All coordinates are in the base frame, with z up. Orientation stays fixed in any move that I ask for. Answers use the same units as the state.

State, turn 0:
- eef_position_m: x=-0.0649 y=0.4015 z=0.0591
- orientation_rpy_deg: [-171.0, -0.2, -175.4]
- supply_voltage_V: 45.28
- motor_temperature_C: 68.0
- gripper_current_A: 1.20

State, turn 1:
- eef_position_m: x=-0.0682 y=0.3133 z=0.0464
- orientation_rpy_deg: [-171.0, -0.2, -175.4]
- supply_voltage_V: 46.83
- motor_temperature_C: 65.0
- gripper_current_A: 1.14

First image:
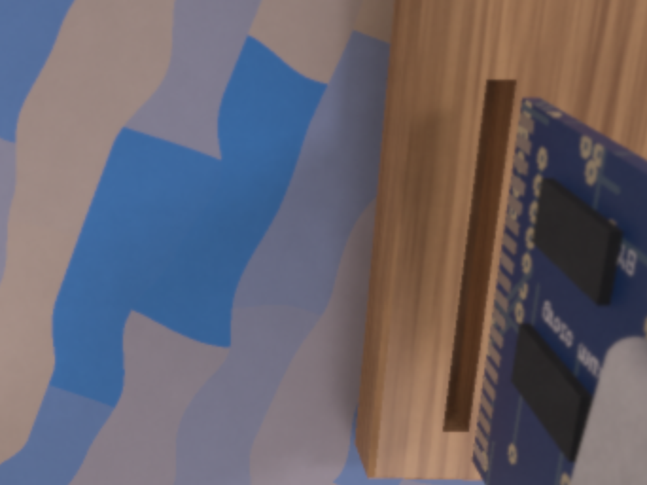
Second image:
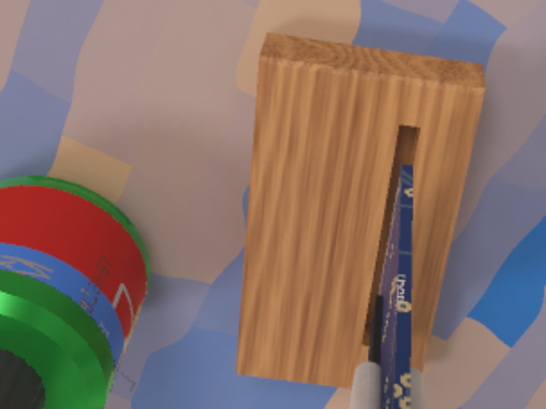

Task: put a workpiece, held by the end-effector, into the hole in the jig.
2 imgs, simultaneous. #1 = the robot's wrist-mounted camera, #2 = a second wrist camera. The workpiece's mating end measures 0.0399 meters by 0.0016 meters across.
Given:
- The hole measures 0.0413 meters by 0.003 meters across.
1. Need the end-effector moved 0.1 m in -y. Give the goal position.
x=-0.0682 y=0.2133 z=0.0464
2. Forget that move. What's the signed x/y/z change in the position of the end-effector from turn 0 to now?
x=-0.0033 y=-0.0882 z=-0.0127
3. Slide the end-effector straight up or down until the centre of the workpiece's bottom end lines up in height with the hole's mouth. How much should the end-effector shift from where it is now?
x=0.0000 y=0.0000 z=-0.0082
